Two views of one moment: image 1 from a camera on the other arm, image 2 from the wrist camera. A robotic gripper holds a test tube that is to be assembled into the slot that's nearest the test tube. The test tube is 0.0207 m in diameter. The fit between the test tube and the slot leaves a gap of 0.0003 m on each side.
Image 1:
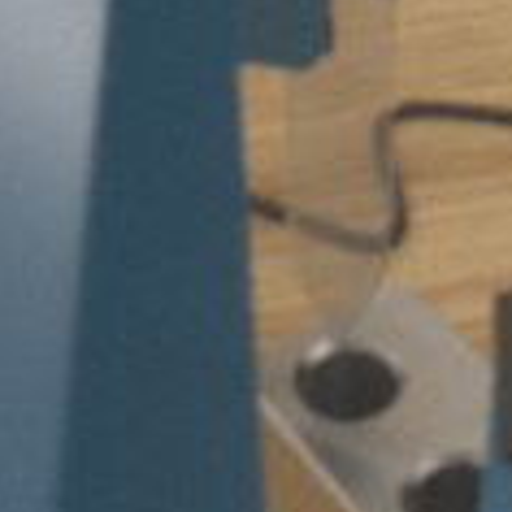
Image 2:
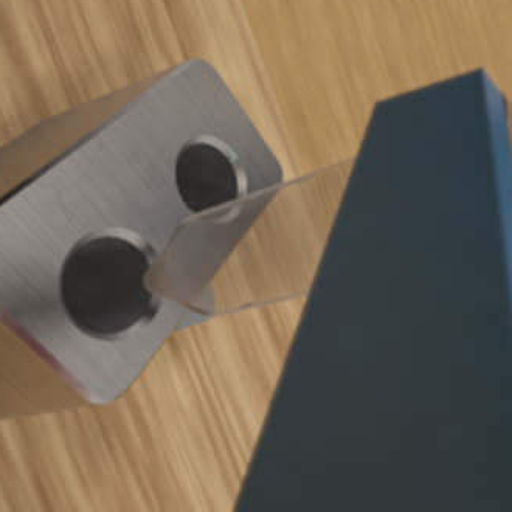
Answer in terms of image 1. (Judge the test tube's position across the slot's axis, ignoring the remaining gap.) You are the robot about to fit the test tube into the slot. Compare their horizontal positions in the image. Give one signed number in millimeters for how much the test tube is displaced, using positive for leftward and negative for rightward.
+2 mm

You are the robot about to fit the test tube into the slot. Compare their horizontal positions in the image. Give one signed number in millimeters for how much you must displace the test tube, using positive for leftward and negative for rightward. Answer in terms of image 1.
-2 mm

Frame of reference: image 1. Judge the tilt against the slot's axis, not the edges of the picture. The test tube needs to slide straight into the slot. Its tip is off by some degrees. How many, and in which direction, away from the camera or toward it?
5 degrees, toward the camera.

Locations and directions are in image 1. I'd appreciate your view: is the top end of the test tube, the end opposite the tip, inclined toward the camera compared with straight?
No

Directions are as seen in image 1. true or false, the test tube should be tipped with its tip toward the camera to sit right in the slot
false

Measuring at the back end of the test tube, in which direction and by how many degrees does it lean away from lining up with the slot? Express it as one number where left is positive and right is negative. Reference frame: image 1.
-2°

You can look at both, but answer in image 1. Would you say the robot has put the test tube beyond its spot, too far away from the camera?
Yes
